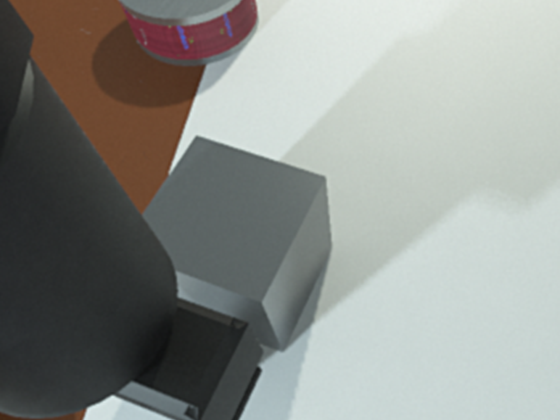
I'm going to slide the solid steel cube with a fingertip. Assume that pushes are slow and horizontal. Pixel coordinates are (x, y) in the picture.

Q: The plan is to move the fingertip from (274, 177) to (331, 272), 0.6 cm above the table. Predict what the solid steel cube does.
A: It slides, and turns clockwise by about 25° (seen from above).
